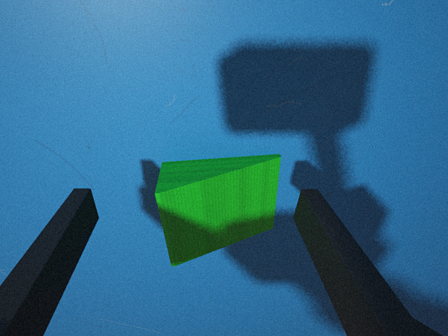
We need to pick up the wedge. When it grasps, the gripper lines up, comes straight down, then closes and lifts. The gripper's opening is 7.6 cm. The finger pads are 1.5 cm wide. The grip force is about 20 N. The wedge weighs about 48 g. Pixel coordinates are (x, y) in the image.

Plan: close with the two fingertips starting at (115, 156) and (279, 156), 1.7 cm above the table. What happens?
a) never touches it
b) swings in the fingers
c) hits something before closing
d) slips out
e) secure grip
a
